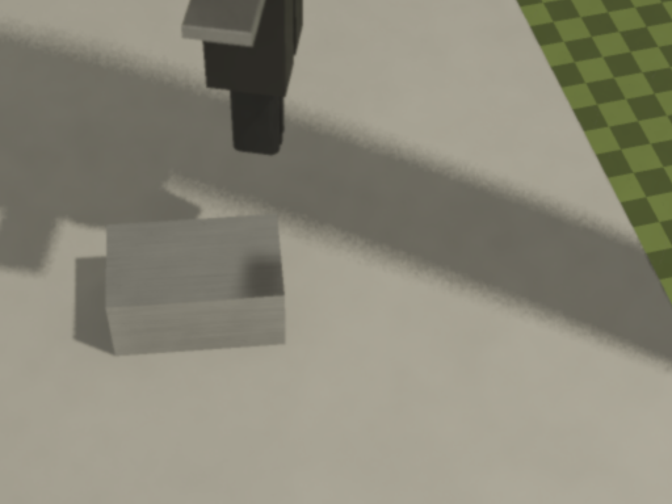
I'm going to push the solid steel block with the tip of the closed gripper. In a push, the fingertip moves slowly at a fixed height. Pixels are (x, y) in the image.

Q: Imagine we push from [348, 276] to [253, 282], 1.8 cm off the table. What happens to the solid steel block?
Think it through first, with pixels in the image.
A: In the image, it goes mostly left.
The center of mass is at [196, 284].
The push's line passes through the center of mass.
Pushing left, through the center of mass, slides it with almost no turn.
Answer: It slides along with almost no turn.
